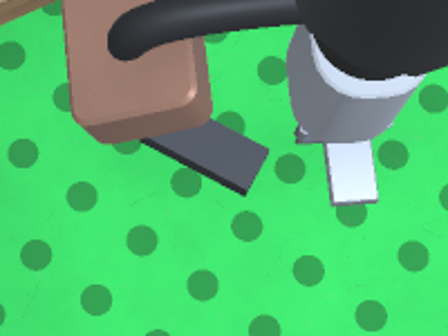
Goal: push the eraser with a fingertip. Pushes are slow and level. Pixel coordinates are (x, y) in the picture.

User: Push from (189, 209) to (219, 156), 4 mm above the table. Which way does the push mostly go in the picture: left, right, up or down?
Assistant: up

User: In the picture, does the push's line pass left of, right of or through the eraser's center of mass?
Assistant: Right of it

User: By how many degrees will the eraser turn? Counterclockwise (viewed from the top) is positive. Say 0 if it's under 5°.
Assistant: 27
